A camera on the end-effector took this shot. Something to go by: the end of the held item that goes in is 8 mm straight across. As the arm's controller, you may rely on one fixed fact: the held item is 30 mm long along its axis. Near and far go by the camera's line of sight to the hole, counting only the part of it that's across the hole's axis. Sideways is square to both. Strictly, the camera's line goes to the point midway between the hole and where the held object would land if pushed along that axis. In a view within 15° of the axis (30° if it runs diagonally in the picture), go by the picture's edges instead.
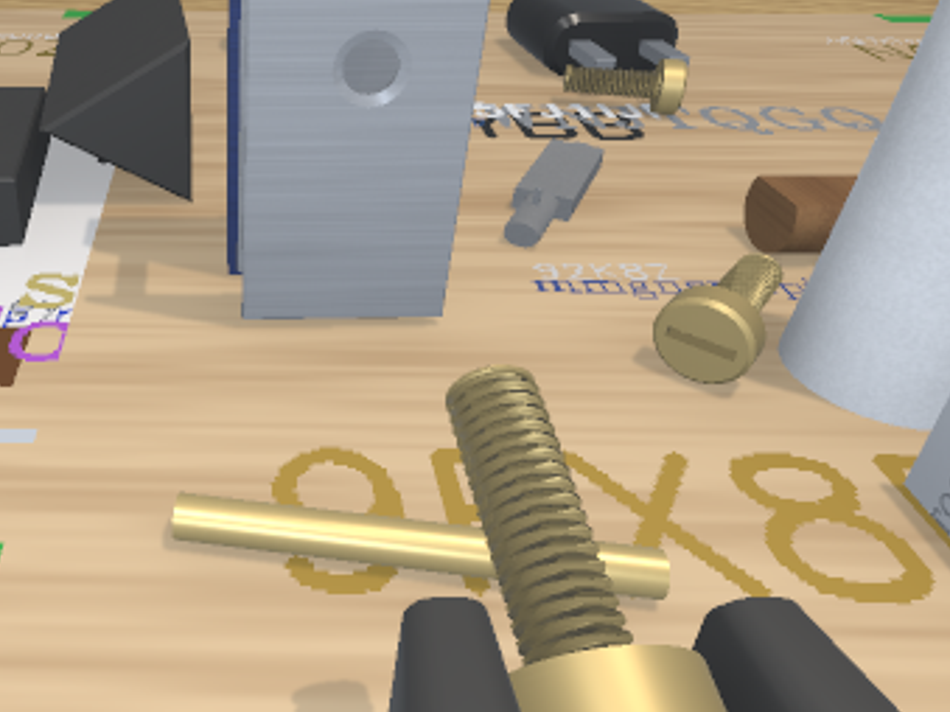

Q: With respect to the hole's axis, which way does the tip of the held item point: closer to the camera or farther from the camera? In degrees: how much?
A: closer, 16 deg
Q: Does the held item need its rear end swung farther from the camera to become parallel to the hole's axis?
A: no
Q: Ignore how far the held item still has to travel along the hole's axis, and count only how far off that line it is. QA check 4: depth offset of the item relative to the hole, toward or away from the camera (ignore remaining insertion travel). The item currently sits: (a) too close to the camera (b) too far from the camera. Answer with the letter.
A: b
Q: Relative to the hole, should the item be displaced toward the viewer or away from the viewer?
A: Toward the viewer
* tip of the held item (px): (489, 389)
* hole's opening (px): (372, 69)
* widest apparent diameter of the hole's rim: 59 px
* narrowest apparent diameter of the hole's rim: 53 px
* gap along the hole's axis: 69.9 mm
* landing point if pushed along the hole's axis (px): (357, 107)
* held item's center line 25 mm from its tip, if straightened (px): (605, 639)
